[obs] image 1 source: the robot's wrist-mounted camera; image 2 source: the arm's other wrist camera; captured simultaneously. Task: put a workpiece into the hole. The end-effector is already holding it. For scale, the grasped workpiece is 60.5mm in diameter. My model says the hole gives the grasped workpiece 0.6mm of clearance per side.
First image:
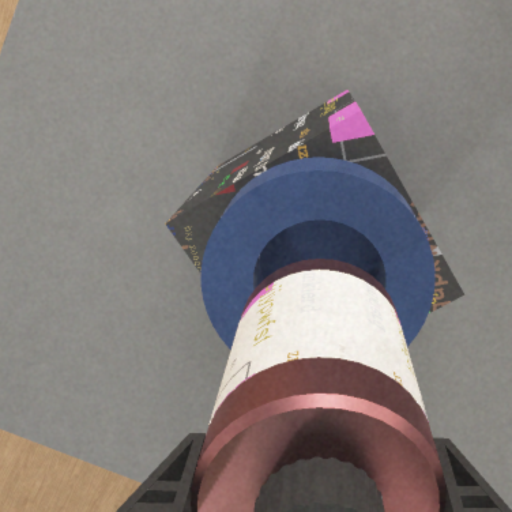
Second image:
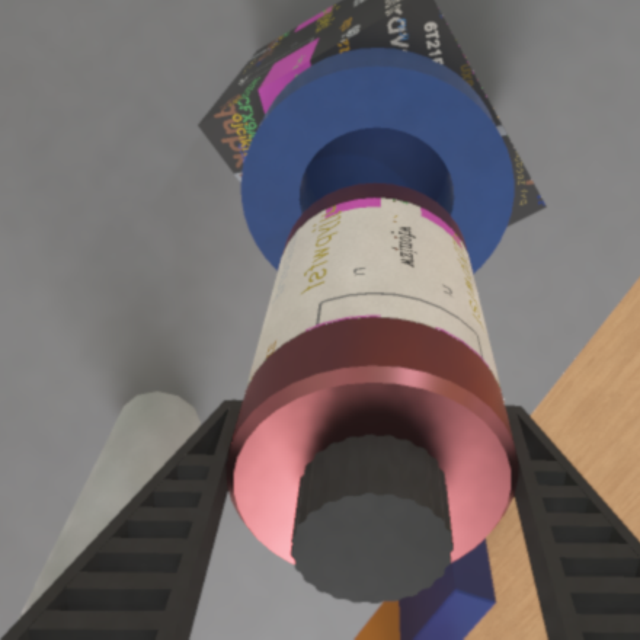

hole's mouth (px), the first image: x=319, y=283
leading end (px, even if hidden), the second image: x=375, y=261
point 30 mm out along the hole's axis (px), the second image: x=376, y=240
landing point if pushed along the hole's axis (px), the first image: x=320, y=282
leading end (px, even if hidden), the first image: x=319, y=329
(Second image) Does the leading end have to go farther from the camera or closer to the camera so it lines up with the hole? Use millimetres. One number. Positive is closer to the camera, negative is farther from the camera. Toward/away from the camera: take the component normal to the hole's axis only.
1
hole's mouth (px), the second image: x=376, y=199
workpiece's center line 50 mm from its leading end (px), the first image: x=319, y=421
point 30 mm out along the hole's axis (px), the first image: x=319, y=315
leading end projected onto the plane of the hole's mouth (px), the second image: x=376, y=200
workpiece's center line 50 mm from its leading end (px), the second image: x=374, y=377
